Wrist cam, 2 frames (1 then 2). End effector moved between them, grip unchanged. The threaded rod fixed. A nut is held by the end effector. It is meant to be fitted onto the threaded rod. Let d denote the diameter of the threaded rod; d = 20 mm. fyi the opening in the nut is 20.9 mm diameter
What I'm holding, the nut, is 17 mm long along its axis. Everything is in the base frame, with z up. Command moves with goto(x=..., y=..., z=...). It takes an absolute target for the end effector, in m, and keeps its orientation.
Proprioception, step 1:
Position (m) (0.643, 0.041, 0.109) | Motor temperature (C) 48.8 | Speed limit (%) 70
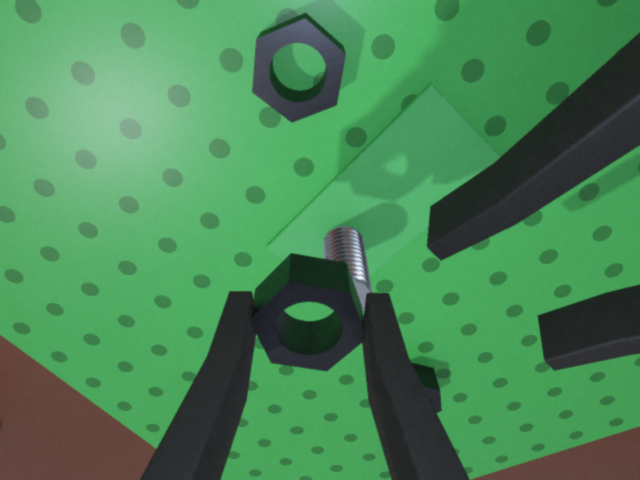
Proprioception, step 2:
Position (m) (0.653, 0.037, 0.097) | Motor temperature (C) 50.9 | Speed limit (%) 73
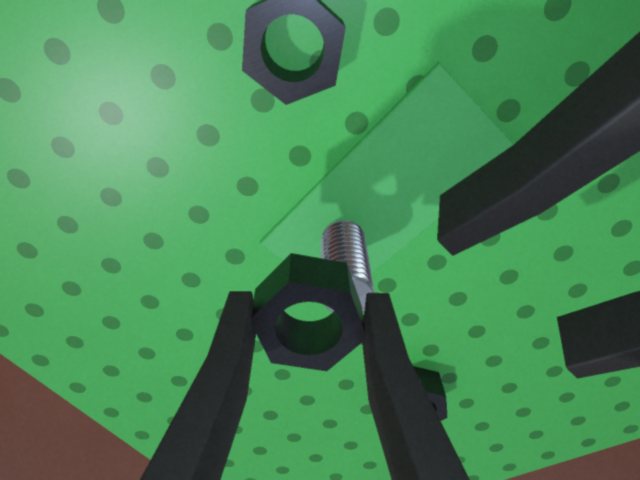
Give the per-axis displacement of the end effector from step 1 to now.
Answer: (0.010, -0.004, -0.012)
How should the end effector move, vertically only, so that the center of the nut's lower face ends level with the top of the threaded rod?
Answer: goto(x=0.653, y=0.037, z=0.086)
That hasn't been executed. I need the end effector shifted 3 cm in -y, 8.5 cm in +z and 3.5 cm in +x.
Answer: goto(x=0.688, y=0.007, z=0.182)
